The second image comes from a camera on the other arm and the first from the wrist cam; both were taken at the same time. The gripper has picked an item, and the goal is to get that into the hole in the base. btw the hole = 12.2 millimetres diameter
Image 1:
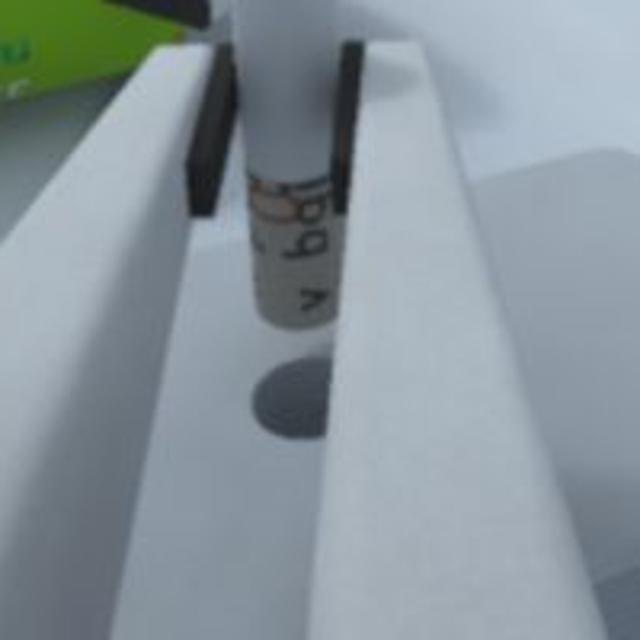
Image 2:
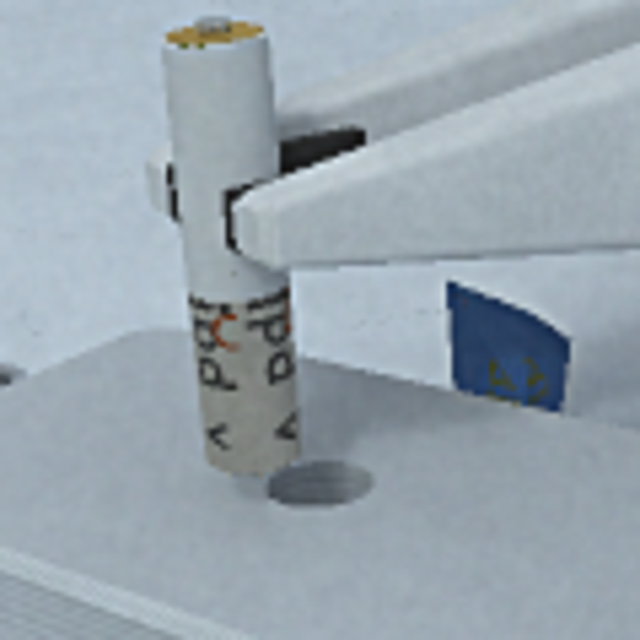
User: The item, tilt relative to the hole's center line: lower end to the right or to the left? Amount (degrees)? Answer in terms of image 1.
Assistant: 0.0°
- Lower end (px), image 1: (302, 301)
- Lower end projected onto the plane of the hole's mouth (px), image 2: (259, 506)
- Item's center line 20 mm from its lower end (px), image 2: (237, 274)
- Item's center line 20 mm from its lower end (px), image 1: (293, 144)
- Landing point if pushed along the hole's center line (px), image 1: (305, 344)
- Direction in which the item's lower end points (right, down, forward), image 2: [0.07, 0.90, 0.44]
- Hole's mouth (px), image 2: (320, 484)
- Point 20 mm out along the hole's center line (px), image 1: (299, 239)
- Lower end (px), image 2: (254, 456)
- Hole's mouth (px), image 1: (309, 396)
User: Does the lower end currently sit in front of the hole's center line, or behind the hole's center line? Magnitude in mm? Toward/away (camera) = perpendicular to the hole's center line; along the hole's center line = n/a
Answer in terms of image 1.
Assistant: 8.1 mm behind
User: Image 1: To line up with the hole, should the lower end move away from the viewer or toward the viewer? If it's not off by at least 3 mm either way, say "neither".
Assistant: Toward
